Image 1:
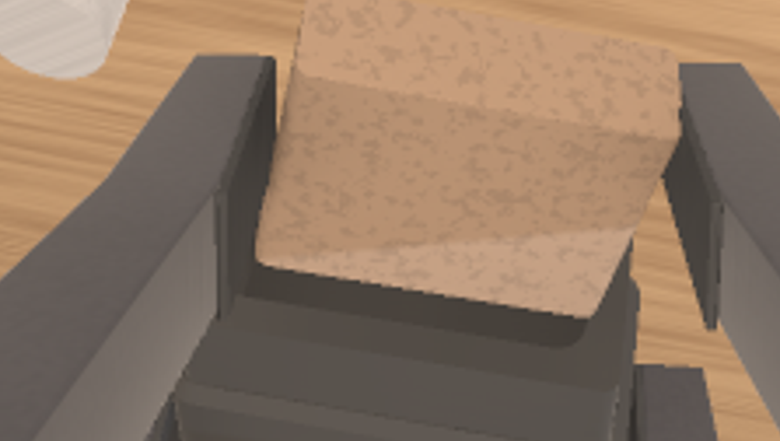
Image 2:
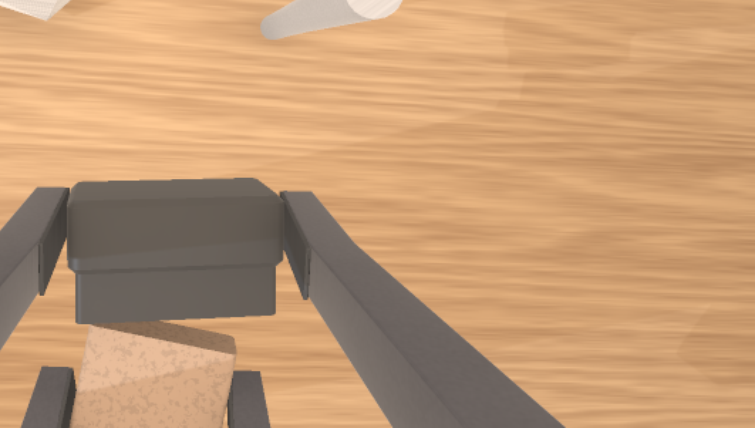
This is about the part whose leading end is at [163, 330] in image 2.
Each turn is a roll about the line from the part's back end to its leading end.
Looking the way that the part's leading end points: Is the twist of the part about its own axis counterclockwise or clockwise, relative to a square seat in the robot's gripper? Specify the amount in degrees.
clockwise, 2°

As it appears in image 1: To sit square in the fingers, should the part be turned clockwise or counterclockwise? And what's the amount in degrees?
counterclockwise, 2°

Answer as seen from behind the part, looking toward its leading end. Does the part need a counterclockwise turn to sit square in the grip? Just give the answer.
yes
